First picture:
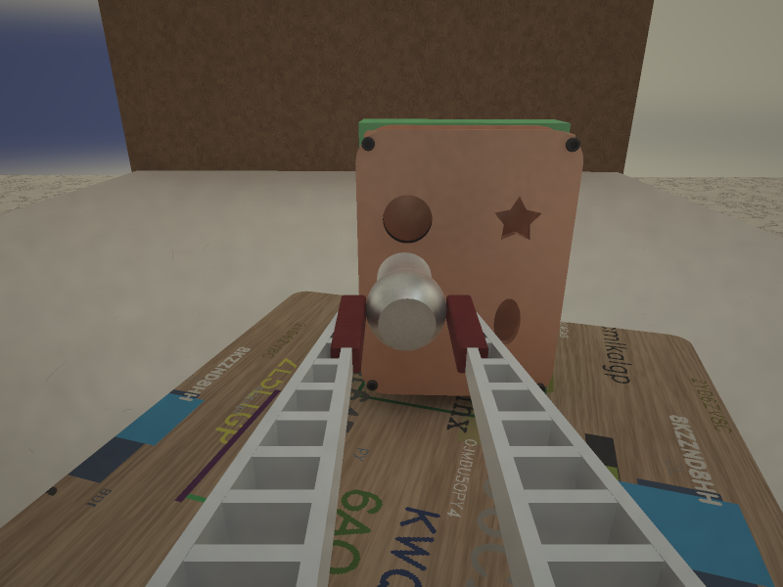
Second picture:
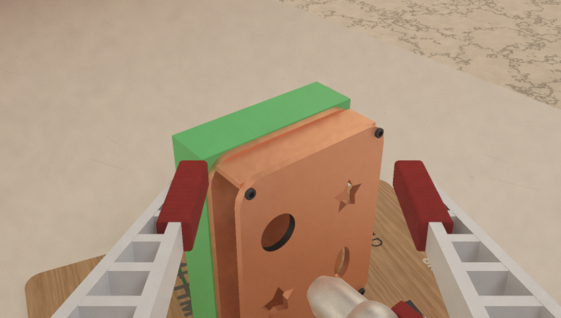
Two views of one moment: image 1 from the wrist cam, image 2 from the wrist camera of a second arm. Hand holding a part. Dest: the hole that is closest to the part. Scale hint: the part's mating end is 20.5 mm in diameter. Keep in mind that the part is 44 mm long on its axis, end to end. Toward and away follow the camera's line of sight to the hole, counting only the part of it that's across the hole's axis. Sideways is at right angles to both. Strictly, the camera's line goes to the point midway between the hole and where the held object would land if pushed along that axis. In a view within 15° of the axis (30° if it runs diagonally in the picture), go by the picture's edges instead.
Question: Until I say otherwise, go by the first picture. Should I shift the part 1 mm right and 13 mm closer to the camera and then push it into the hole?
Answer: Not yet. Tilt the part's tail end 2.0 deg left and 2.2 deg closer to the camera, pivoting on its leading end. Then make that move, and push it straight in.
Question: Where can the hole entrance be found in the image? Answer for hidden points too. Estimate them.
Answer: [407, 219]
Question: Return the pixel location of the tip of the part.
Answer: [403, 270]
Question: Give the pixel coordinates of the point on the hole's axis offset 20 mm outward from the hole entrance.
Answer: [407, 232]
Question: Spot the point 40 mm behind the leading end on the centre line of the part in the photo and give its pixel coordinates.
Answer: [406, 318]
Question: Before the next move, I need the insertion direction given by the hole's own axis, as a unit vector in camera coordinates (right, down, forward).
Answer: [0.03, -0.39, 0.92]
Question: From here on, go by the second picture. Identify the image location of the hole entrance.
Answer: [278, 232]
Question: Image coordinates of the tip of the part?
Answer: [316, 287]
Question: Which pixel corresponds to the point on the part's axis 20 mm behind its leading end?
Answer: [348, 313]
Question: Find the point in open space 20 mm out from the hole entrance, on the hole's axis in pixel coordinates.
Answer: [305, 254]
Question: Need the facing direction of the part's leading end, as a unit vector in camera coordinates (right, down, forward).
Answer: [-0.66, -0.45, 0.60]
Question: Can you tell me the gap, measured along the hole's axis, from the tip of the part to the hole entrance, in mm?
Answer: 30 mm
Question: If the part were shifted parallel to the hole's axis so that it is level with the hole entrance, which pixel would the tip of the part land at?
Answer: [276, 253]
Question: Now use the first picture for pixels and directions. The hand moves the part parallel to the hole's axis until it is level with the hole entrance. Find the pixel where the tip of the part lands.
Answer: [404, 247]
